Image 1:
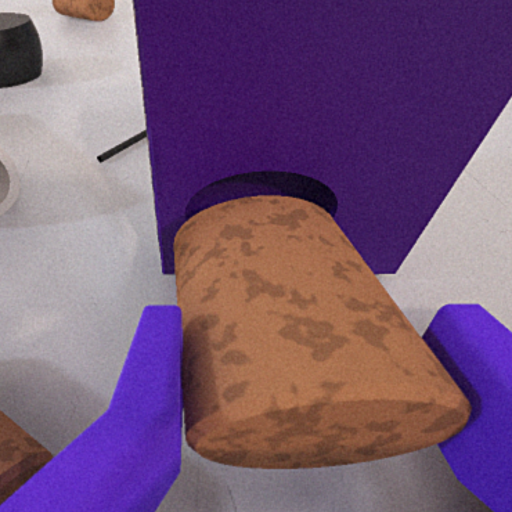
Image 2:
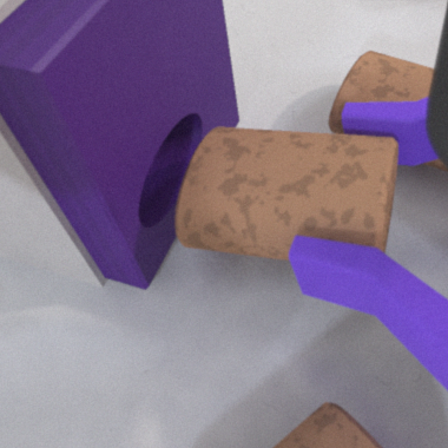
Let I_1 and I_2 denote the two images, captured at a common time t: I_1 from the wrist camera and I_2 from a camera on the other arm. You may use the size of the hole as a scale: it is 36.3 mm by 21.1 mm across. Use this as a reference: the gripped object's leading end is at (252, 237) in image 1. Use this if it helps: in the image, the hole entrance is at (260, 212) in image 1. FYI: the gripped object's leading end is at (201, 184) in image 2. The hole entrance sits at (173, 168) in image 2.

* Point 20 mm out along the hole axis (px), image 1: (271, 271)
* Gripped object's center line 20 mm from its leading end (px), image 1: (274, 296)
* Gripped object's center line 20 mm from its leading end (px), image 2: (276, 191)
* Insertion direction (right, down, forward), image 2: [-0.95, -0.24, 0.19]
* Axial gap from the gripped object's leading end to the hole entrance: 9.0 mm
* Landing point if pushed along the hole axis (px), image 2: (169, 176)
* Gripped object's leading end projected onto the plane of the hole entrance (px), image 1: (249, 213)

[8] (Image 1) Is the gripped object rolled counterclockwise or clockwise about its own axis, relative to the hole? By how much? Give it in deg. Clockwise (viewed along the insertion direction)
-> 0°

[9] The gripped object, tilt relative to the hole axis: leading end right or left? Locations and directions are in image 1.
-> Left

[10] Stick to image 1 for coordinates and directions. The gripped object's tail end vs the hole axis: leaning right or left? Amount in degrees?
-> 6° right

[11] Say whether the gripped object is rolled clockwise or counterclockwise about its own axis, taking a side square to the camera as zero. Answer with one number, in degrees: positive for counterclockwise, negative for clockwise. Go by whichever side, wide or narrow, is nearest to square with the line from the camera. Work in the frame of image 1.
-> -23

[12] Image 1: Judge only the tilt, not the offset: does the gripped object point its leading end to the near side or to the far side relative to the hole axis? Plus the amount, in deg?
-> 6° to the far side

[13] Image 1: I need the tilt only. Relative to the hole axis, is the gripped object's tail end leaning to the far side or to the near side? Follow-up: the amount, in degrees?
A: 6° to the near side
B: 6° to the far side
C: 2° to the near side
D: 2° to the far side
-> A

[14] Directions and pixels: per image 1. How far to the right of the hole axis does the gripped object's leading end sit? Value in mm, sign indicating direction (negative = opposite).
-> -2.5

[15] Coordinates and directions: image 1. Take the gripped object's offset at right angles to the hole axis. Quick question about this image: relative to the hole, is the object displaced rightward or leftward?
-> It's displaced leftward.

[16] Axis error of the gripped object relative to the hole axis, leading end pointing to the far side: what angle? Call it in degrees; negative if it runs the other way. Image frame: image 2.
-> 3

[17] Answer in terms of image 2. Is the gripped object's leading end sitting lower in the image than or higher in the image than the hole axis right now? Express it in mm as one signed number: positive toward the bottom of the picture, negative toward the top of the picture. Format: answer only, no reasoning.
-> 2.2

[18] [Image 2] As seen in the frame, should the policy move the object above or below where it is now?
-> Above

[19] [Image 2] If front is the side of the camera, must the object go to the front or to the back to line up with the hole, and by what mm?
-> To the back, 1.3 mm.

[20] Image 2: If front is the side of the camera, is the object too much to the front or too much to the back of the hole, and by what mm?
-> Too much to the front, 1.3 mm.
